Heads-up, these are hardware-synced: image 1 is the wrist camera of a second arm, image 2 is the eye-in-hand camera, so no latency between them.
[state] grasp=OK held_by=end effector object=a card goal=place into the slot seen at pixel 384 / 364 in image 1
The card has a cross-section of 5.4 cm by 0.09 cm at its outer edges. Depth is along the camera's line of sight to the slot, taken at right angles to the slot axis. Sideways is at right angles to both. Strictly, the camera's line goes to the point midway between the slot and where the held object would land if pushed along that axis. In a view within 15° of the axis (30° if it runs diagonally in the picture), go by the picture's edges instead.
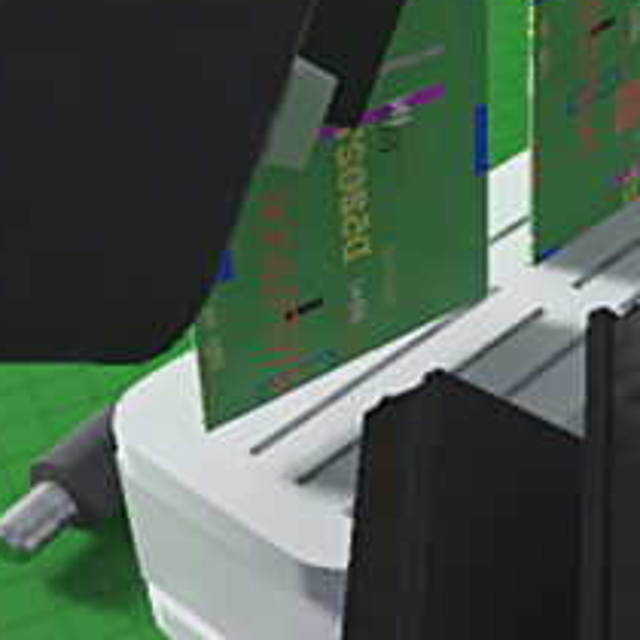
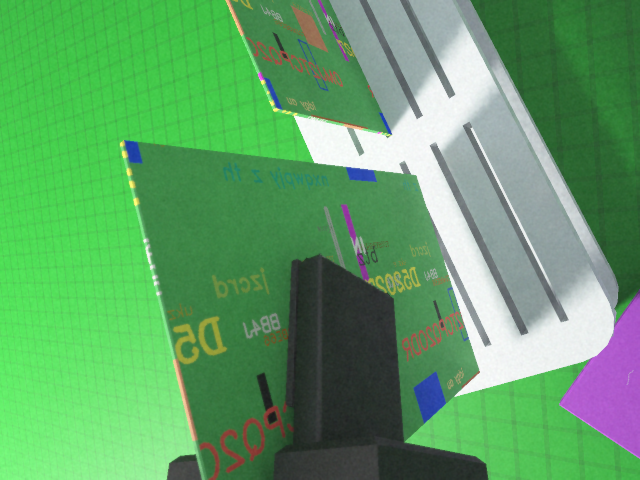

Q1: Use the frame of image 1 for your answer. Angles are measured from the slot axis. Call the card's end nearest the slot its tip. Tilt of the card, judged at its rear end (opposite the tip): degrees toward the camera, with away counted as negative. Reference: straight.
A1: -3°

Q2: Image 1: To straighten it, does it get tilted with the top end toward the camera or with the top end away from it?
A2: Top toward

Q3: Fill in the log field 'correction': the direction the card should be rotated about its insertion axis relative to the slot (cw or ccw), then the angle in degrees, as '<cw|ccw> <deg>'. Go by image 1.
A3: ccw 7

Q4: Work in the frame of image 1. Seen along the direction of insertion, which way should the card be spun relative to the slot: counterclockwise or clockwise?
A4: It should be spun counterclockwise.

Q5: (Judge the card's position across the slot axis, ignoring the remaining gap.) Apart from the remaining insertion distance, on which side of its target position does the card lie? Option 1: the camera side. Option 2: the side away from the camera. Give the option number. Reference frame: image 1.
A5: 1

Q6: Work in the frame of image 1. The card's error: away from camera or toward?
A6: Toward the camera.

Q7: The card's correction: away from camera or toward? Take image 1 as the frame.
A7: Away from the camera.

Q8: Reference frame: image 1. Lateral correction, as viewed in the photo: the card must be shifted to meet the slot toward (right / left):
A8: Right

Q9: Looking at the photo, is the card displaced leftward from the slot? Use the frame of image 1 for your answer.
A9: Yes

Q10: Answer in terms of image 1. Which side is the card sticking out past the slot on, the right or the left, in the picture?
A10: left
